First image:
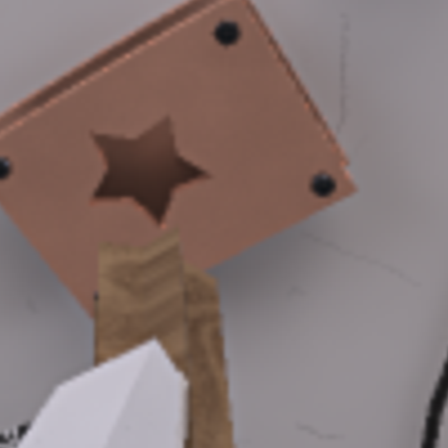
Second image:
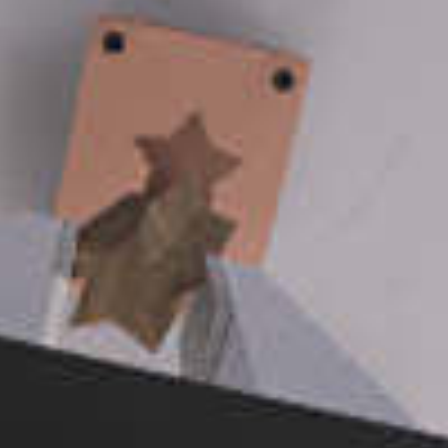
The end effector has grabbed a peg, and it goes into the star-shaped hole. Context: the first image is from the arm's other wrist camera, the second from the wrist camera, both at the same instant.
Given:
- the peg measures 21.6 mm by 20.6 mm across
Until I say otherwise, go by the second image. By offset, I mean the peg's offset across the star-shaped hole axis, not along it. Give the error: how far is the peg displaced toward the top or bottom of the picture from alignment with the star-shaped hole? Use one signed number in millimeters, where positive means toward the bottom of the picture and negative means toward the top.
+3.4 mm

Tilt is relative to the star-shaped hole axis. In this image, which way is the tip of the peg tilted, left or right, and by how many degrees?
Right, 8 degrees

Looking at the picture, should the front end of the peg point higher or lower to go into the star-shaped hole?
higher

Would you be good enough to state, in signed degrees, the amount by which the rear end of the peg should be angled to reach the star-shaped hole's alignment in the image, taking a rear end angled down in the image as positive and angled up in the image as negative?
+4°

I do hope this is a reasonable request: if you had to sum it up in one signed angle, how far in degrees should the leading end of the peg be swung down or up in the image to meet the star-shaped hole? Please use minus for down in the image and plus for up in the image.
+4°
